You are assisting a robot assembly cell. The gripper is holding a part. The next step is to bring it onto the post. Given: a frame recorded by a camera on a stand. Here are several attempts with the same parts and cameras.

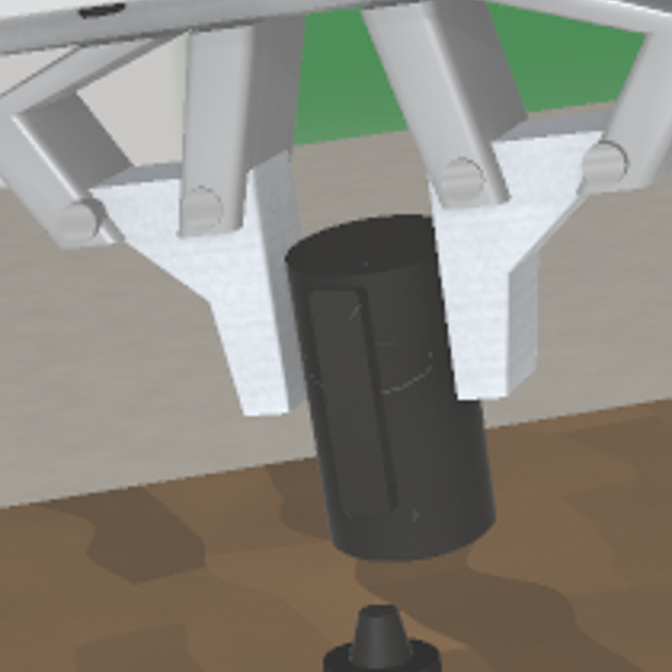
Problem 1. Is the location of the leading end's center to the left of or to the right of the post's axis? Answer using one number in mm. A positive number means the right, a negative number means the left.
5
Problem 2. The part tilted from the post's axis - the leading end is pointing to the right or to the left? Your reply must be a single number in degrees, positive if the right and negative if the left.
5
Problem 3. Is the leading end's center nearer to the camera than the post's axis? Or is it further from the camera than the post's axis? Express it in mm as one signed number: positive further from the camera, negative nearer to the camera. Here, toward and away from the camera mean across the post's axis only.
3
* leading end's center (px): x=413, y=526
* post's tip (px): x=378, y=610

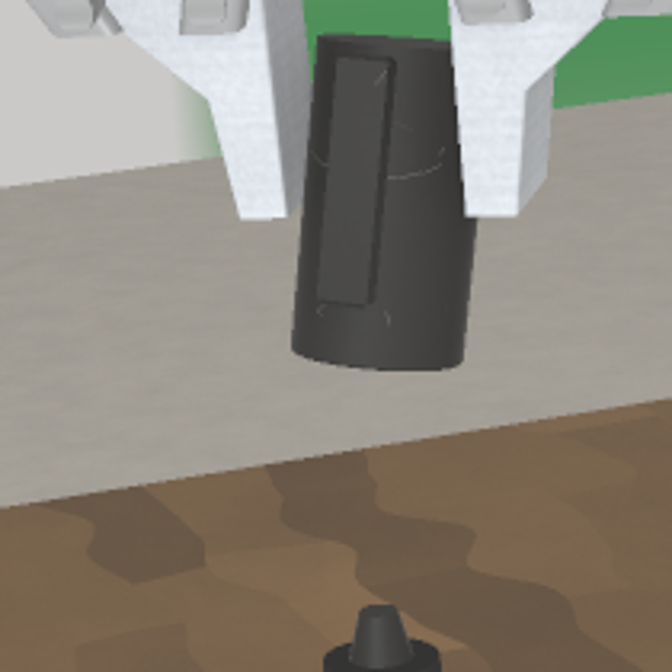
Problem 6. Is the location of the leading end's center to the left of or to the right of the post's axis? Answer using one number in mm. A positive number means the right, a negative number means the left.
2
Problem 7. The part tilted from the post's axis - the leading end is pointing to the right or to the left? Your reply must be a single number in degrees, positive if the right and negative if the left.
-9
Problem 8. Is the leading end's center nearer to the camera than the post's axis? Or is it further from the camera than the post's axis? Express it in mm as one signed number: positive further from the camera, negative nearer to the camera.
-1
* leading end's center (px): x=376, y=356
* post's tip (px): x=378, y=610

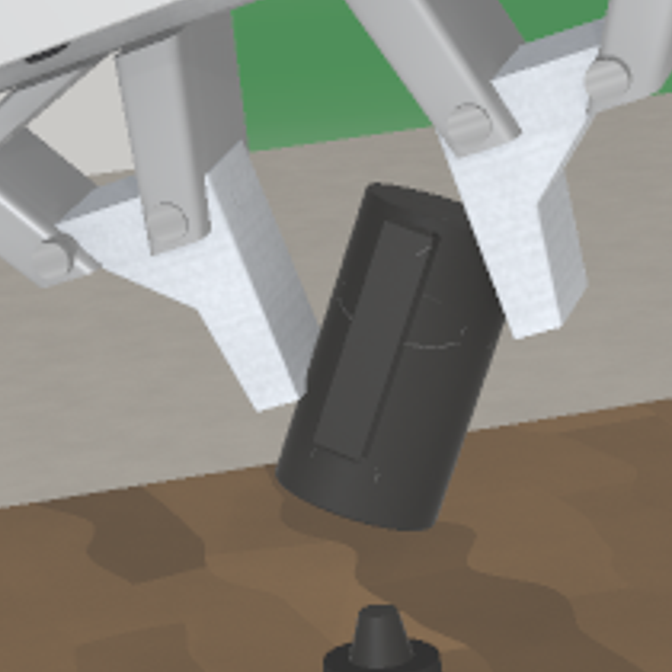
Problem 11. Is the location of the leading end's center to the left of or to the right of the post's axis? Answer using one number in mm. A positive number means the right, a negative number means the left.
-2
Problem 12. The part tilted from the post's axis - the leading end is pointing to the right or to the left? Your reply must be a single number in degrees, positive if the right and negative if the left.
-21
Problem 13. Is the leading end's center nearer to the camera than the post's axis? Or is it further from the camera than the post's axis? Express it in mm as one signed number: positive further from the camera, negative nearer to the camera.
1
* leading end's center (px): x=354, y=499
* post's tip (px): x=378, y=610

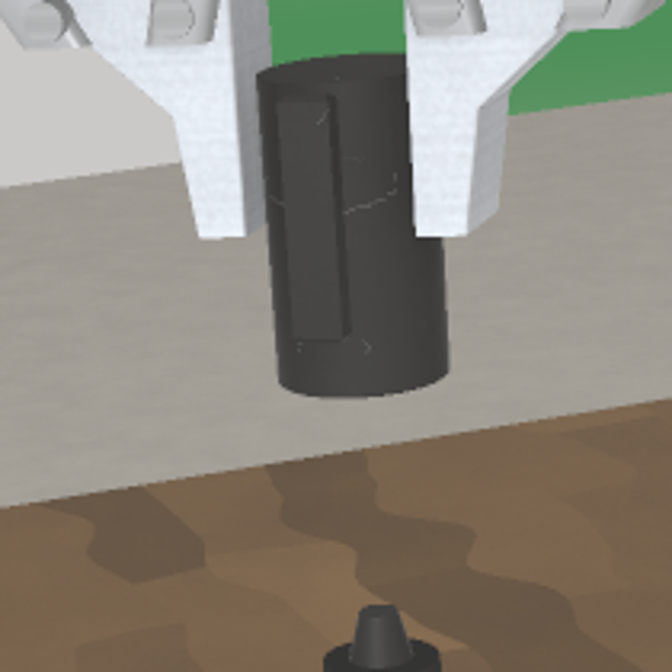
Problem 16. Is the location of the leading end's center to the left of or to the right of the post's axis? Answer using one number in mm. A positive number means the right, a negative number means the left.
0
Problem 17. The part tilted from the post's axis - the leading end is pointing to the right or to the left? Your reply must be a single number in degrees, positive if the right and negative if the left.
0
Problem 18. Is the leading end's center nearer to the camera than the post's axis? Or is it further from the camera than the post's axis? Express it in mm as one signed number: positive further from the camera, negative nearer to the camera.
0
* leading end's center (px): x=363, y=376
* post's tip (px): x=378, y=610

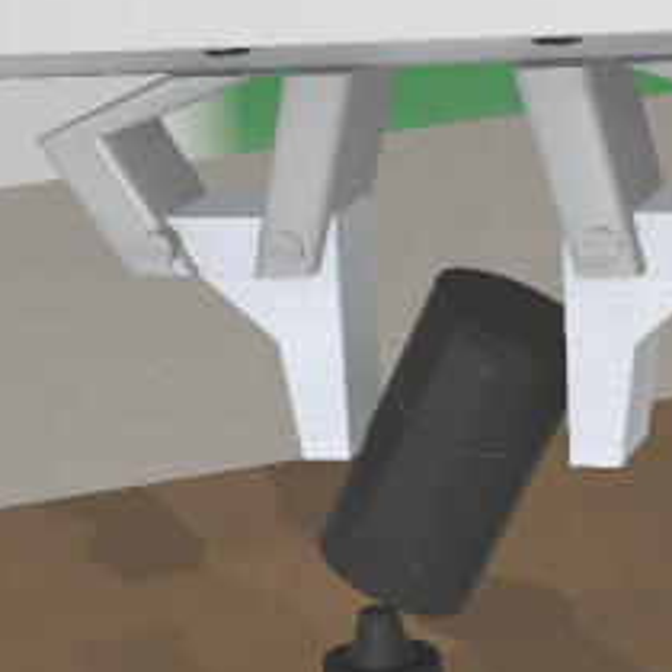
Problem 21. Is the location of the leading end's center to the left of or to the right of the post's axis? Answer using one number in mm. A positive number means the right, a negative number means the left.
2
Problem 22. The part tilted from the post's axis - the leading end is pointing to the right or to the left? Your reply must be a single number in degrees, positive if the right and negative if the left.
-26
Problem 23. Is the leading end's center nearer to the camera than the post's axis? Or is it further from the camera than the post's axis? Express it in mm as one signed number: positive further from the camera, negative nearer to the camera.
1
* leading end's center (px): x=392, y=569
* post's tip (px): x=378, y=610

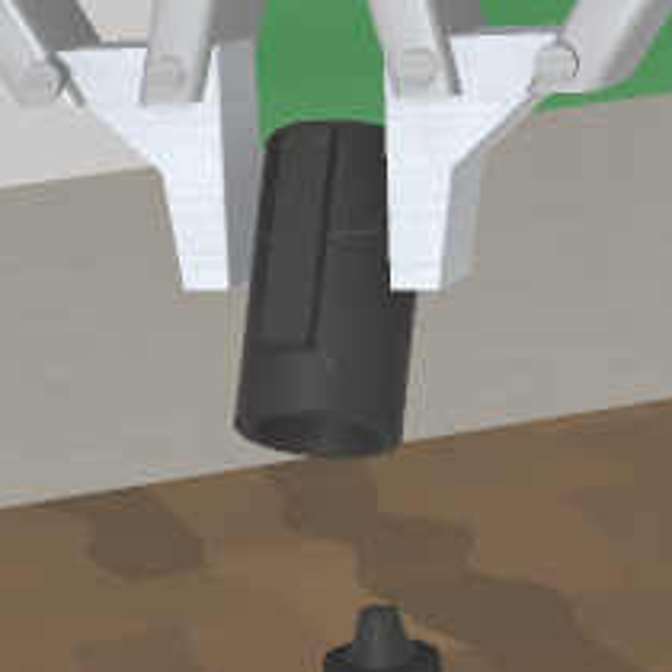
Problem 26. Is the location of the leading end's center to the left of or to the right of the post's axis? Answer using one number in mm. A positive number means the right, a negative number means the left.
-6
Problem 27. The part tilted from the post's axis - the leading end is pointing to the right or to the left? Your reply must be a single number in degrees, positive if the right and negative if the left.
-9
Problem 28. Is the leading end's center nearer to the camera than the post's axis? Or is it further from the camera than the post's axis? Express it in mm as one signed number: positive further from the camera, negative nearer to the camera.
2
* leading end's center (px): x=317, y=435
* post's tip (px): x=378, y=610

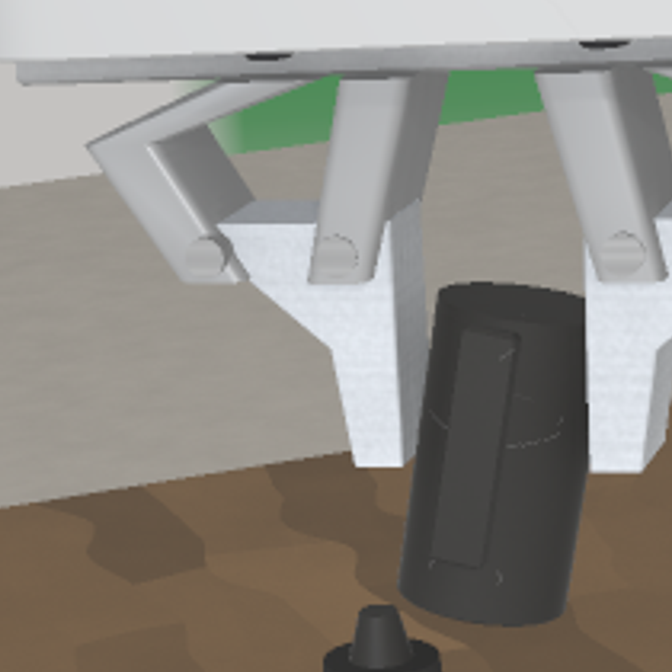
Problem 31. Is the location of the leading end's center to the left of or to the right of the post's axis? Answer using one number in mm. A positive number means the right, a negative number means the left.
12
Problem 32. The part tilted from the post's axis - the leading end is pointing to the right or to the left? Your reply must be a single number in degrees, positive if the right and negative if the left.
-11
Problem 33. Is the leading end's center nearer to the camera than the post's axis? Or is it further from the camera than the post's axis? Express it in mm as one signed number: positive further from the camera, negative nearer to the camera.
-3
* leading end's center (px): x=480, y=598
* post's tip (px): x=378, y=610

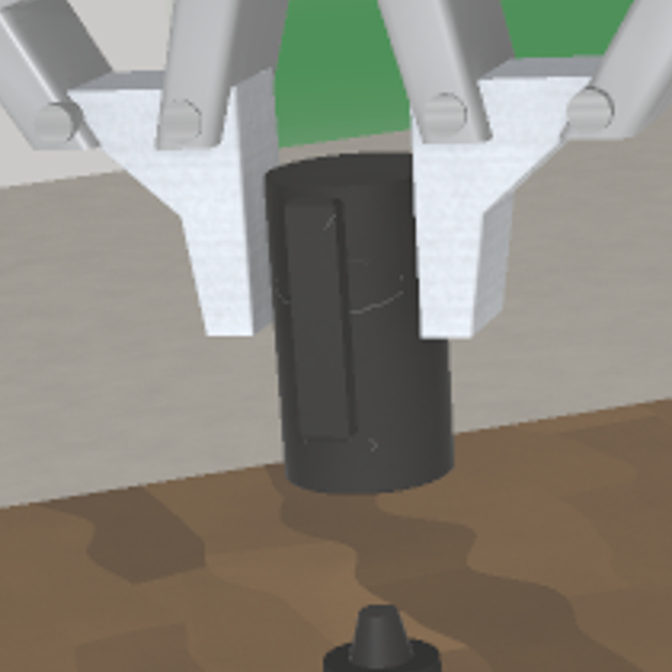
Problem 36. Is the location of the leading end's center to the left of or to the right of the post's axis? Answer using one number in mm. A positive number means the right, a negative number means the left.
0
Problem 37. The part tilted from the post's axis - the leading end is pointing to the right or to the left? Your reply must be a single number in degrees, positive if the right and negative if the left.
0
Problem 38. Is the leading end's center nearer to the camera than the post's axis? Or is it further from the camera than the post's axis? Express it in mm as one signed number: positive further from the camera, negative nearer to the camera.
0
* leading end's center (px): x=369, y=470
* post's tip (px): x=378, y=610
